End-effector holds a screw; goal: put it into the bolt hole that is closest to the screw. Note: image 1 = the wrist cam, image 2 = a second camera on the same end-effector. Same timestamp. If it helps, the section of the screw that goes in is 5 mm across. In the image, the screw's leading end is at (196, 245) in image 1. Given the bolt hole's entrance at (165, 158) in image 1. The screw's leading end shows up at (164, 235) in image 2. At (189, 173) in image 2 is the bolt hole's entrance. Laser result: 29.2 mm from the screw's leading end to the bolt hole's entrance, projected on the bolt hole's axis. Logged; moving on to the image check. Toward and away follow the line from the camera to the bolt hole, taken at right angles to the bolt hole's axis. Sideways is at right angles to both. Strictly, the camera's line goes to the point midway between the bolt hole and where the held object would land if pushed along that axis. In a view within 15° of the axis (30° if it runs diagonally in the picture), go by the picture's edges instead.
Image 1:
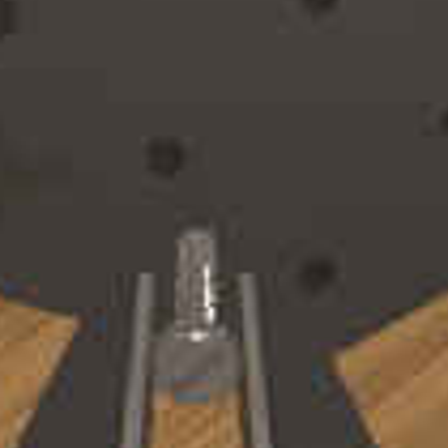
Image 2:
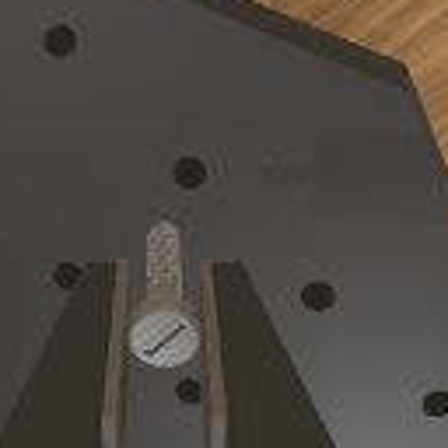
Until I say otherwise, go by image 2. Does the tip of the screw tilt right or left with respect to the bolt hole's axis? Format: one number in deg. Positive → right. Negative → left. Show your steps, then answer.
Tip at (164, 235)
30 mm back along its center line: (164, 332)
If it were straight, that would be at (110, 322)
The difference has a component of 50.2 px right
At about 7.73 px/mm, that's 50.2 / 7.73 = 6.5 mm
Its rear end leans asin(6.5 / 30) = 13° that way, so its tip points left
Final answer: -13
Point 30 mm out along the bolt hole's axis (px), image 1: (213, 246)
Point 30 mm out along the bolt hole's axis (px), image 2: (149, 235)
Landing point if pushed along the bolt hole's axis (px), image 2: (200, 174)
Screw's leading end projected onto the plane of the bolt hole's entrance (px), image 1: (151, 159)
